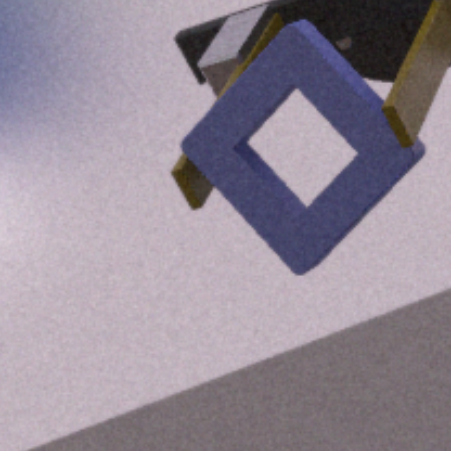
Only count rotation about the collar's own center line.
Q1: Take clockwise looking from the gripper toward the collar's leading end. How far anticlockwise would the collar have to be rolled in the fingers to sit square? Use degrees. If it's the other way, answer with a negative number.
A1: 27
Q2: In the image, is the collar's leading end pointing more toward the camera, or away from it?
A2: toward
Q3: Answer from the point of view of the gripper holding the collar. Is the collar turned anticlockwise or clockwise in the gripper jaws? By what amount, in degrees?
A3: 27 degrees clockwise
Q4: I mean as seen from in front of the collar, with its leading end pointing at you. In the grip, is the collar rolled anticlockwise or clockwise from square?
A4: anticlockwise
